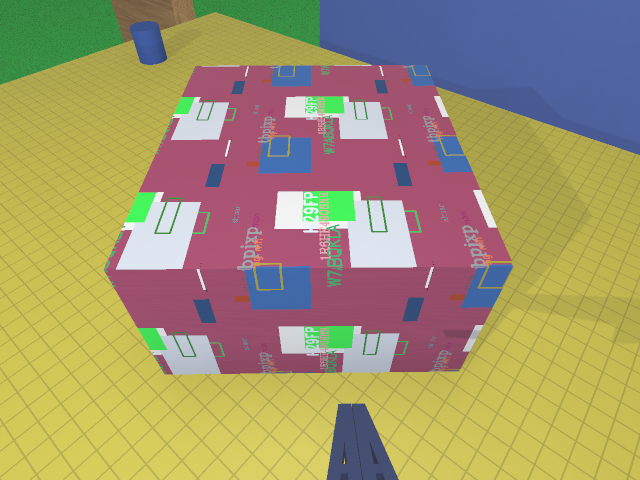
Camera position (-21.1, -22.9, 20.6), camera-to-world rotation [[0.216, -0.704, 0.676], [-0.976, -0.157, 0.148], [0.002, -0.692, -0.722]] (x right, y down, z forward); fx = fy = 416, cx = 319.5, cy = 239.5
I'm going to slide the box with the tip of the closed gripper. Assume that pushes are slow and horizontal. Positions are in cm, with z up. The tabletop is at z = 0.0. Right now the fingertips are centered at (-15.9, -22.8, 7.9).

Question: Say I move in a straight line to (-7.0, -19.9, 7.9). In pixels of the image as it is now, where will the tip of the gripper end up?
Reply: (320, 204)

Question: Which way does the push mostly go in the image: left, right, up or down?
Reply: up

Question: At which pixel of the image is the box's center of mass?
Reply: (311, 200)

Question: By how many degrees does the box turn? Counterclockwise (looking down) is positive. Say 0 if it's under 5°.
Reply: 0
